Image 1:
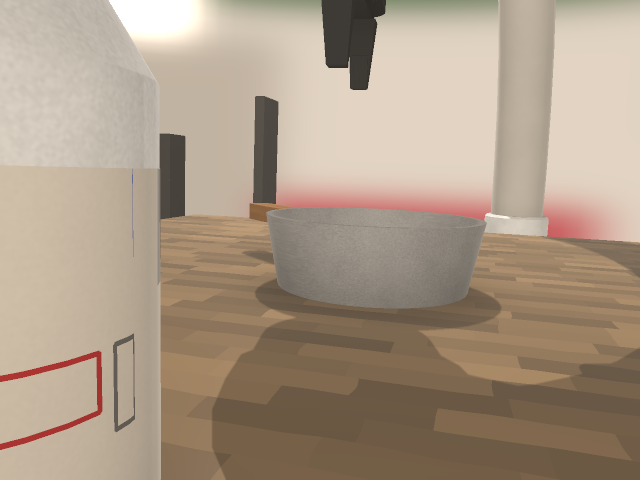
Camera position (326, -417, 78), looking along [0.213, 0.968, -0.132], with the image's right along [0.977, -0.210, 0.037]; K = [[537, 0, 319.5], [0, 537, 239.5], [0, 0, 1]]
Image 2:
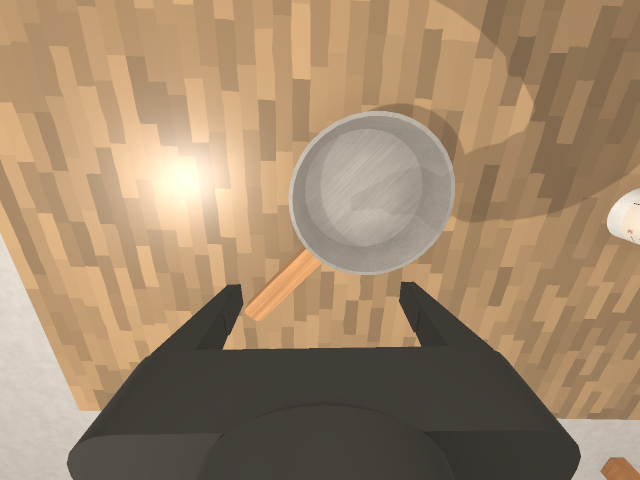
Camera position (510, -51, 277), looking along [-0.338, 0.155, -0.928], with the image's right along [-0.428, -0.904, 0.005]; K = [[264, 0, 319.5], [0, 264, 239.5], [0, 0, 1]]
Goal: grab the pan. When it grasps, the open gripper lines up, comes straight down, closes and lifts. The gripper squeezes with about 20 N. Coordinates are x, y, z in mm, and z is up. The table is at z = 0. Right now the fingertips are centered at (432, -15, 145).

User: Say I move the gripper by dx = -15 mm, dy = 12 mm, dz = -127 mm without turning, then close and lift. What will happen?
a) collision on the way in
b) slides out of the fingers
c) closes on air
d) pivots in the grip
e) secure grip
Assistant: d

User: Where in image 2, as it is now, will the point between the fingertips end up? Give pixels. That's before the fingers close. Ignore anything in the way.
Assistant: (315, 241)

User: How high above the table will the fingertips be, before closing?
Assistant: 18 mm

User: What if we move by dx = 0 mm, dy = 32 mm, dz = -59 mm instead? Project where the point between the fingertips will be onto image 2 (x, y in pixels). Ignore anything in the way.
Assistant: (284, 266)

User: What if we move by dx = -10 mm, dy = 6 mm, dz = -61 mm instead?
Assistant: (319, 263)

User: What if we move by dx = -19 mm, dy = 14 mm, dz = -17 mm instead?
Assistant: (314, 308)

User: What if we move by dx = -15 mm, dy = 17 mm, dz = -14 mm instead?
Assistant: (307, 307)

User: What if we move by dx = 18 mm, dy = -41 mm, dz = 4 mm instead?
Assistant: (378, 242)

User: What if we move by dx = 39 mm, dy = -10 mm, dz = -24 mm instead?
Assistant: (308, 215)

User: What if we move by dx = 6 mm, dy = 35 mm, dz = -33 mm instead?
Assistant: (273, 278)

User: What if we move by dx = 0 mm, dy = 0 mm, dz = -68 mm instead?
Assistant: (320, 246)
